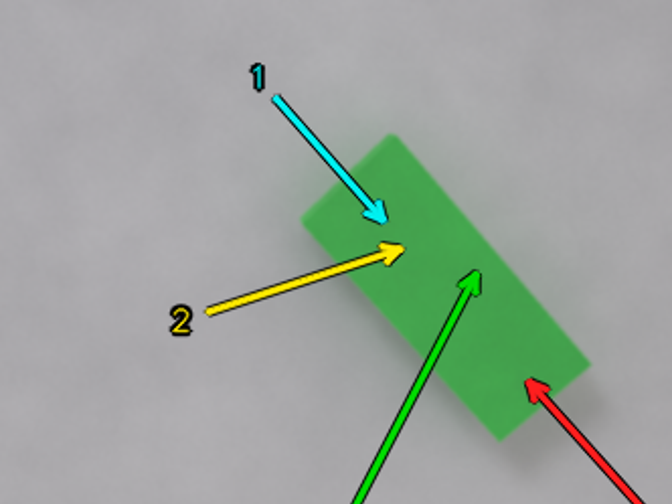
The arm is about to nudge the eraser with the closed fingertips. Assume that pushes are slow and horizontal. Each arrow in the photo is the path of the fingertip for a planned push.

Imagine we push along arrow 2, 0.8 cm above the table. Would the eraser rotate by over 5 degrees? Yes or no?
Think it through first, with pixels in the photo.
The push goes from (208, 311) to (399, 249).
In the photo, it goes mostly right.
The center of mass is at (445, 290).
The push's line passes above the center of mass.
Pushing right, above the center of mass, turns it clockwise.
Answer: Yes
